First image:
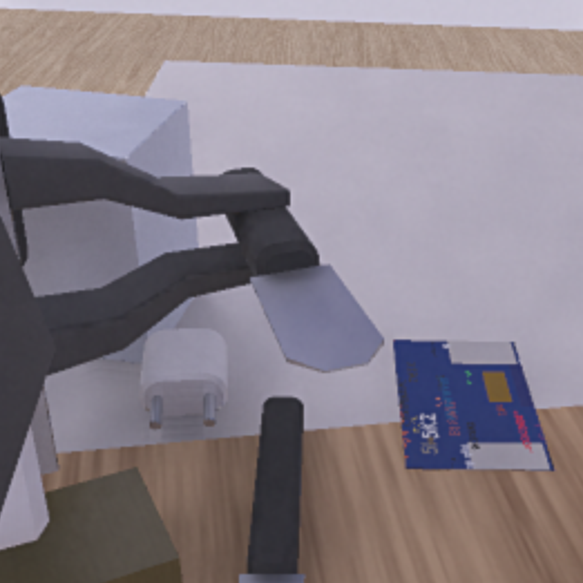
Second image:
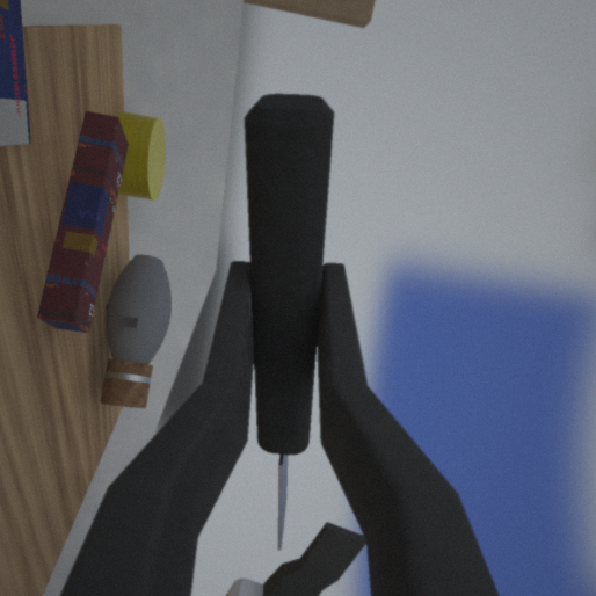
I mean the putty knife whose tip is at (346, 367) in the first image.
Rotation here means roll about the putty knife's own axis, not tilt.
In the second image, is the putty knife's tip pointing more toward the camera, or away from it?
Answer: away

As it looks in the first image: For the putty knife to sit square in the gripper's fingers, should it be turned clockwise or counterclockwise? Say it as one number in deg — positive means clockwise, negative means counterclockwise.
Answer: 5

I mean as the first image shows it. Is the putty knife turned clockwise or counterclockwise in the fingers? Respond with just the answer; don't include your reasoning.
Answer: counterclockwise
